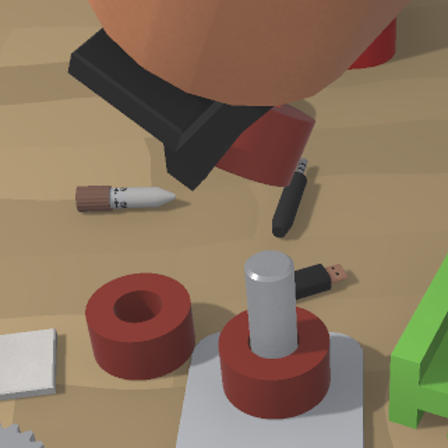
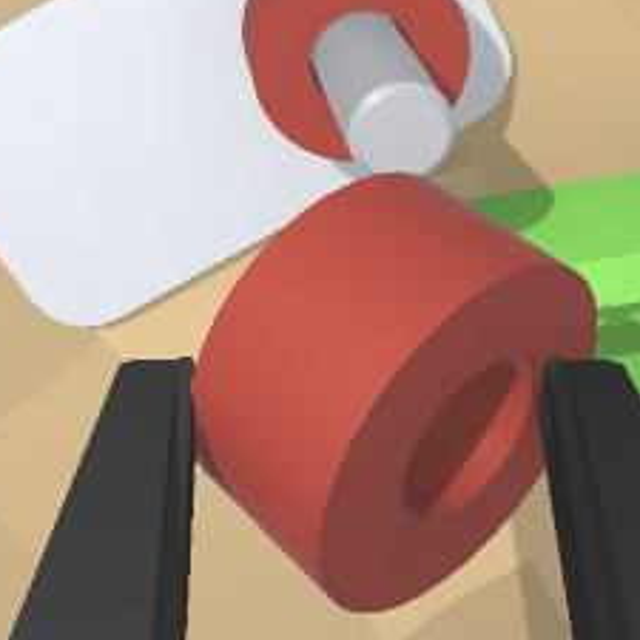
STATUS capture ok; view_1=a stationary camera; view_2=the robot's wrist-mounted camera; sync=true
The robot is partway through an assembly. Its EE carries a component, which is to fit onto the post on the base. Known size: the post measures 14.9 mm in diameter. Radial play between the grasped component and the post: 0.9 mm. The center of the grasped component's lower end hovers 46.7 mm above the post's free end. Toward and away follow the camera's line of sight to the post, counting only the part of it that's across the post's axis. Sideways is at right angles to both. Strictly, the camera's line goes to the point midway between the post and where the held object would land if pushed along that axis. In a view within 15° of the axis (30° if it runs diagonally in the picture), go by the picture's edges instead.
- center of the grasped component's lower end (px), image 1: (226,159)
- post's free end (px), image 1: (268,263)
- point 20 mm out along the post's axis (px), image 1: (265,208)
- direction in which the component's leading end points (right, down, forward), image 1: [-0.38, 0.89, 0.26]
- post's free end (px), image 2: (403,136)
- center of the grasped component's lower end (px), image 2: (333,333)
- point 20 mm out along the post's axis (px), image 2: (438,200)
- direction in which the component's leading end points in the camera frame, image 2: [-0.64, -0.39, 0.66]
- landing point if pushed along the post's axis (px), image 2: (278,145)
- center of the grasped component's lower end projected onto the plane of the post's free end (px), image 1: (238,296)

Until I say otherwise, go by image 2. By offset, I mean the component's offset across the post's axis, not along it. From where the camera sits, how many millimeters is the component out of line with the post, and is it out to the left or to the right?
15.9 mm, to the left

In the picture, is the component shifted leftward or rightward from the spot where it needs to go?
It's shifted leftward.

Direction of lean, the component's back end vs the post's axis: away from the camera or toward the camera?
away

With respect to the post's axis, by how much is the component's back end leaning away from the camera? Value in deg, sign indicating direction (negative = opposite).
+22

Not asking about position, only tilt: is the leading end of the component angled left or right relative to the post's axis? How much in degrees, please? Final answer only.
27 deg left

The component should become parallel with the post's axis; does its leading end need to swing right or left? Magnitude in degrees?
27 deg right

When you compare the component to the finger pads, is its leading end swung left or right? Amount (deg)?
40 deg left
